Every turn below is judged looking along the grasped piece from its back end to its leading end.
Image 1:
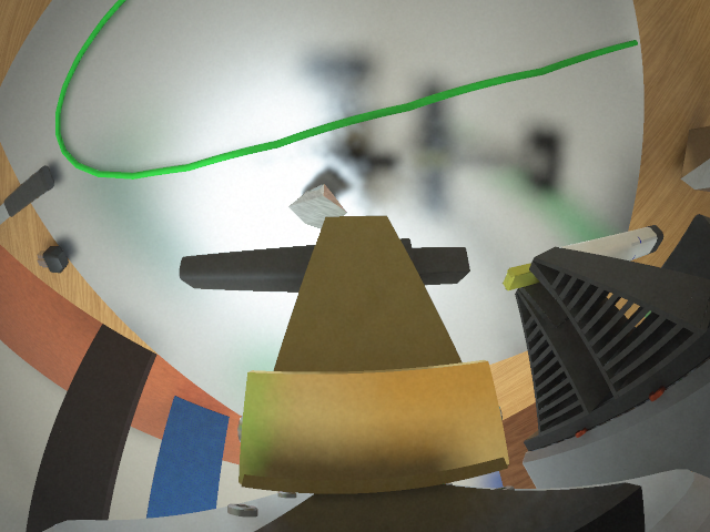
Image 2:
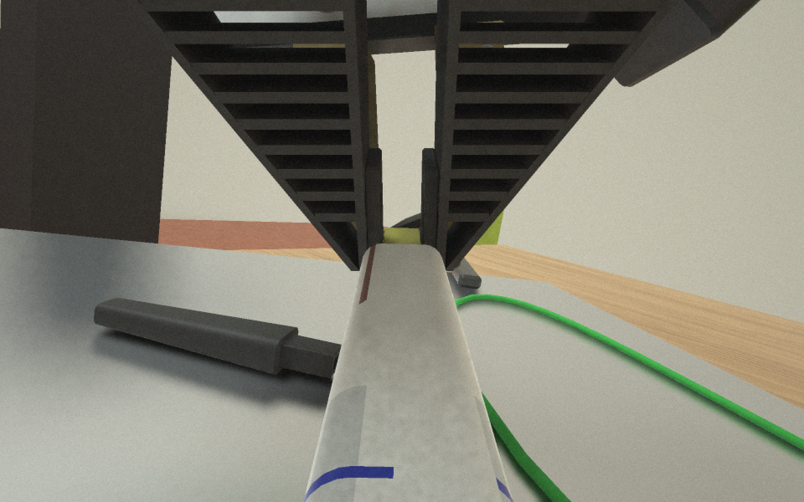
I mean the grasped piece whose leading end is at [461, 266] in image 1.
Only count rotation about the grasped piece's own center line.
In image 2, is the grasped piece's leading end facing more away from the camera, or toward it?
toward
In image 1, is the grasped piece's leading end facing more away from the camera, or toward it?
away
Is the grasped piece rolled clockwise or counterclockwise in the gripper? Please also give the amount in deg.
18° clockwise
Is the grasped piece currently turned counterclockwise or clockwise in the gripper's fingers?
clockwise
